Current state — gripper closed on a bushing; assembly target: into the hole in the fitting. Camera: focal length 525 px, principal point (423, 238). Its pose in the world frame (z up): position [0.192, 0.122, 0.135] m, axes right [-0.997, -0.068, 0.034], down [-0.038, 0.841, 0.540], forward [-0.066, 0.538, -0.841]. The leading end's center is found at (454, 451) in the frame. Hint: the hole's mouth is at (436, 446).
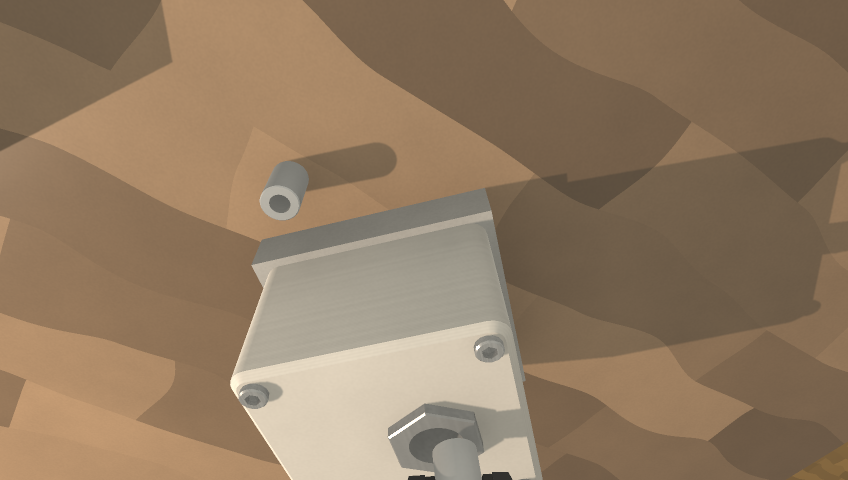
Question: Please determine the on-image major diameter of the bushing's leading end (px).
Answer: 45
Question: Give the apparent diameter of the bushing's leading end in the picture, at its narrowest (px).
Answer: 26
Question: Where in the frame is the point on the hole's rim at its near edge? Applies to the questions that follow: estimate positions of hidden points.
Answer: (435, 428)
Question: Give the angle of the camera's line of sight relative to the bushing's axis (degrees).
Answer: 57
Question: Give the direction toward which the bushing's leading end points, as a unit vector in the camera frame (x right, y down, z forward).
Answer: [-0.08, -0.57, 0.82]
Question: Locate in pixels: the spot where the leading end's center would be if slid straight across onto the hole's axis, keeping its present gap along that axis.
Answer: (437, 456)
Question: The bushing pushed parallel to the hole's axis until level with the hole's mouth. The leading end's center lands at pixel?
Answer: (453, 441)
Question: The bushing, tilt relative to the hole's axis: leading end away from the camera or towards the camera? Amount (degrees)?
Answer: 2 deg towards
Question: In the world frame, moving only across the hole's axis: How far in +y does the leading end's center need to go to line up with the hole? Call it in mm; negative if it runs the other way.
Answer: 1.8
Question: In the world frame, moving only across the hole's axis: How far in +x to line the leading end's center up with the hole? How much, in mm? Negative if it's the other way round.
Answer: 3.8
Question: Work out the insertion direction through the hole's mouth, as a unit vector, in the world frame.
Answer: [0.00, 0.00, -1.00]
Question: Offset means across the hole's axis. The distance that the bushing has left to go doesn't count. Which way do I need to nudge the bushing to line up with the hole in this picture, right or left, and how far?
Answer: Left, 4.0 mm
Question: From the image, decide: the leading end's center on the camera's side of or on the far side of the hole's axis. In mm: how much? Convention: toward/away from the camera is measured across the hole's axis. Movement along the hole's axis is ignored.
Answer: 1.3 mm to the camera's side
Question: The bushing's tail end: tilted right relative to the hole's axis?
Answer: yes
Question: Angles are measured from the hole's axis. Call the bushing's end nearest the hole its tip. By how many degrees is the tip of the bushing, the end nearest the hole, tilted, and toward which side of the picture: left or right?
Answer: 2° to the left
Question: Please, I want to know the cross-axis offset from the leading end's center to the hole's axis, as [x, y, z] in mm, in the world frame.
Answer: [3.8, 1.8, 0.0]
